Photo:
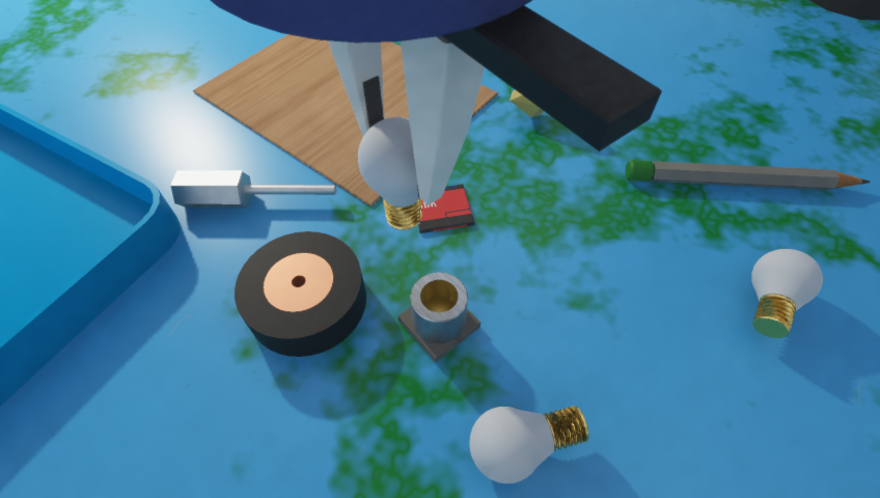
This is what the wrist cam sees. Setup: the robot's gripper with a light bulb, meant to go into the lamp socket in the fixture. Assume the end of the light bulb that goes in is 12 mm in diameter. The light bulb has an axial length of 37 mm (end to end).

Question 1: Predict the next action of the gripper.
Shift the light bulb 10.6 mm right and 13.9 mm closer to the camera. Then slide it straight in.

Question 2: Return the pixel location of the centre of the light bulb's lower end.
(404, 216)

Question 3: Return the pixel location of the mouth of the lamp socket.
(439, 295)

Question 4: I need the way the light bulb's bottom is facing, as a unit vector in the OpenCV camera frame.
[0.00, 0.57, 0.82]

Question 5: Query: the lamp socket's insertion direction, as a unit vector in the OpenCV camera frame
[0.00, 0.58, 0.82]

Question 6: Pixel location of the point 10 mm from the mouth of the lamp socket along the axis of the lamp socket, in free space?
(439, 281)

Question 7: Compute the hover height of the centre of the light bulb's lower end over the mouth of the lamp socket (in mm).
28.5

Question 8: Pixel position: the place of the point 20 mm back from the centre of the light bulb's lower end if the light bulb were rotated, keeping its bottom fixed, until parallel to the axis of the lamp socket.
(399, 173)

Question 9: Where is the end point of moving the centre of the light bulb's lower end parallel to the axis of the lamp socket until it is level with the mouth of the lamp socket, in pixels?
(408, 264)
